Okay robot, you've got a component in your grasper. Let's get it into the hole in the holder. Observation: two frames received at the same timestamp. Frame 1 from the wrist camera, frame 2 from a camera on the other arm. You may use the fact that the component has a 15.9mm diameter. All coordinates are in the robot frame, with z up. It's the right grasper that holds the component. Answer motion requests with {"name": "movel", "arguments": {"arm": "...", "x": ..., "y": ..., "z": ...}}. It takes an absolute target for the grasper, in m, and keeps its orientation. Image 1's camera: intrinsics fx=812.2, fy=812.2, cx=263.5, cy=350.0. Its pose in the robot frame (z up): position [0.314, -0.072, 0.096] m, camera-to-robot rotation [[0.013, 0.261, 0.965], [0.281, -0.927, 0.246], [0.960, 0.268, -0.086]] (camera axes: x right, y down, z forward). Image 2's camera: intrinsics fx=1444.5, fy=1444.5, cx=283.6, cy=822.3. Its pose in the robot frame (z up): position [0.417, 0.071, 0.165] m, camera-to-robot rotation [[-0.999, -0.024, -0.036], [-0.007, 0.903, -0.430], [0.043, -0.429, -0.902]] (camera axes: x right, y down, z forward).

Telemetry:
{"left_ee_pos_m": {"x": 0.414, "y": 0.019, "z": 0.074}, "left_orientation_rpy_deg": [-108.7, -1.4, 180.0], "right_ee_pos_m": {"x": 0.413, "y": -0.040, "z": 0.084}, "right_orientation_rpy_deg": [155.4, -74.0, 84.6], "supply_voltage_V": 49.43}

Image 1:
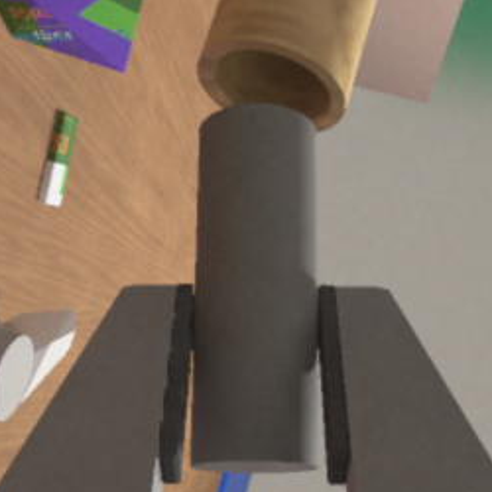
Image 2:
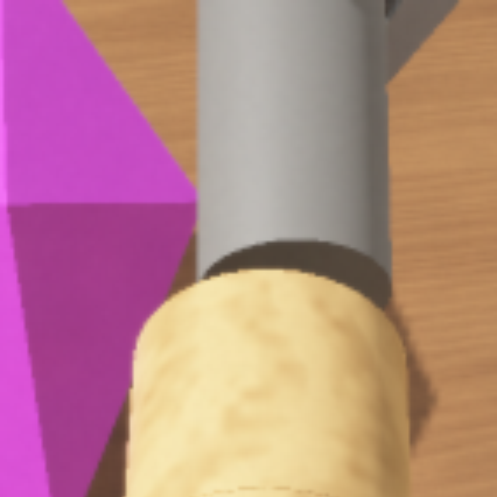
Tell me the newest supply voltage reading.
49.43 V

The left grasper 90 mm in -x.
{"name": "movel", "arguments": {"arm": "left", "x": 0.324, "y": 0.019, "z": 0.074}}
